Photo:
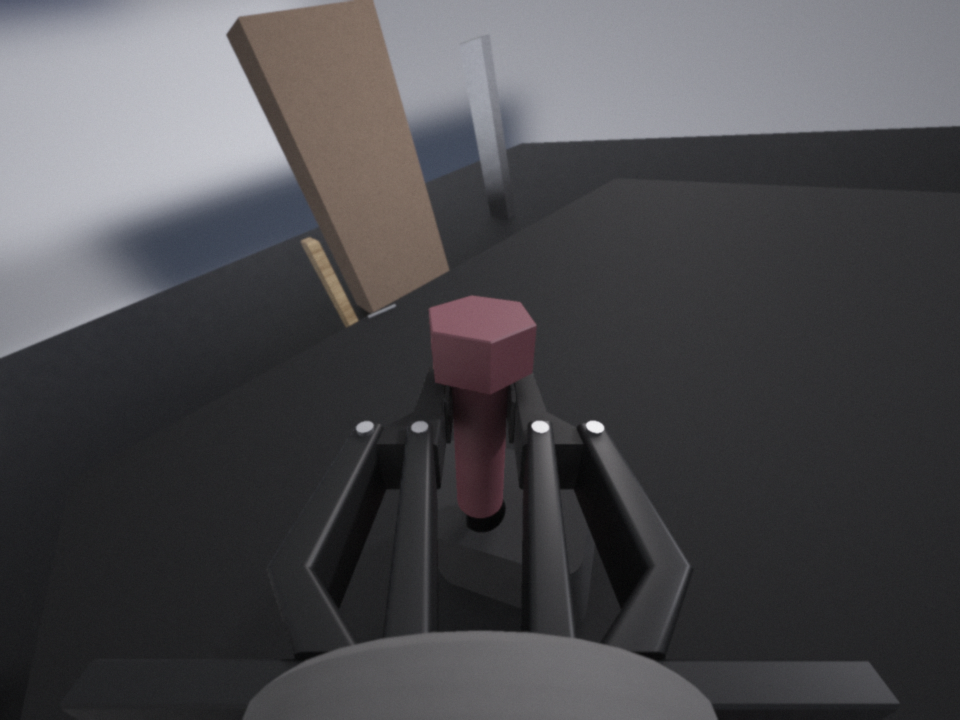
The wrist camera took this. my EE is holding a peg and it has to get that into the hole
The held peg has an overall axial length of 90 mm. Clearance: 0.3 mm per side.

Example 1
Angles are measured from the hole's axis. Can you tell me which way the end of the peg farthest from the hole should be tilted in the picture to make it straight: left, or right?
Left
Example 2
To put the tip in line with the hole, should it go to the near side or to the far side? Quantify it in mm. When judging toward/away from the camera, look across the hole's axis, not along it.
0.0 mm
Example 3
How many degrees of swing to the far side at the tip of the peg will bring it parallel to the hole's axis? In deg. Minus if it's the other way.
4
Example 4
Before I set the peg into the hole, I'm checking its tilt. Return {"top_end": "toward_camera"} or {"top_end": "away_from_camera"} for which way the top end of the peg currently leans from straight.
{"top_end": "away_from_camera"}
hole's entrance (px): (483, 510)
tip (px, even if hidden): (480, 500)
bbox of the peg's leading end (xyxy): [461, 485, 498, 516]
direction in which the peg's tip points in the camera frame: [0.00, 0.86, 0.51]
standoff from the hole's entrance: 8.3 mm
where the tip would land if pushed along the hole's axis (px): (483, 509)
